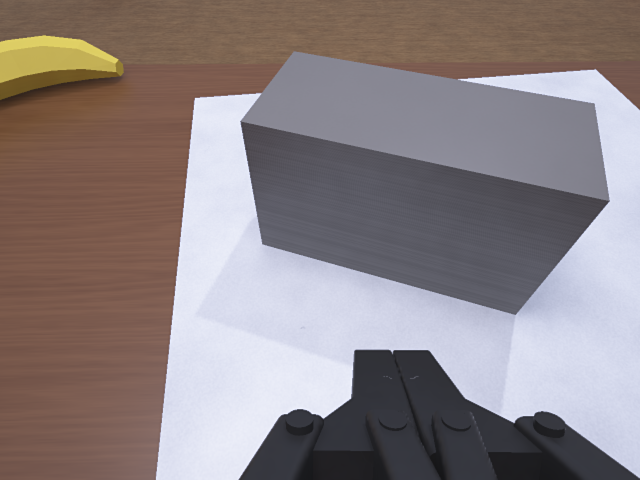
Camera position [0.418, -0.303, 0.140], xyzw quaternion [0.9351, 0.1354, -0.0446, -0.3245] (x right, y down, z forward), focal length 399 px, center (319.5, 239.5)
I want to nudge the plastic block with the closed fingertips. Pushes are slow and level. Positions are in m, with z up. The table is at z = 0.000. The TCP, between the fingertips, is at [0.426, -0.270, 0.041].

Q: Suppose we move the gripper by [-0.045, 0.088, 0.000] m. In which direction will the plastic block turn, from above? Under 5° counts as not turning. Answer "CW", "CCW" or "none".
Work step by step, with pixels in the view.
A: The push goes from [389, 394] to [315, 139].
In the view, it goes mostly up.
The center of mass is at [405, 183]. Projected to the push's height, it's at [409, 164].
The push's line passes left of the center of mass.
Pushing up, left of the center of mass, turns it clockwise.
Answer: CW

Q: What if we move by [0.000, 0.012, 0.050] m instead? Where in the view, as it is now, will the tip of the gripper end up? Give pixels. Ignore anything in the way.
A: [447, 224]

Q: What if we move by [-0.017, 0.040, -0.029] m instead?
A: [352, 297]

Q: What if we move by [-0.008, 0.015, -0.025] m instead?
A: [361, 364]

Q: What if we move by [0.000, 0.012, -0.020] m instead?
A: [387, 375]
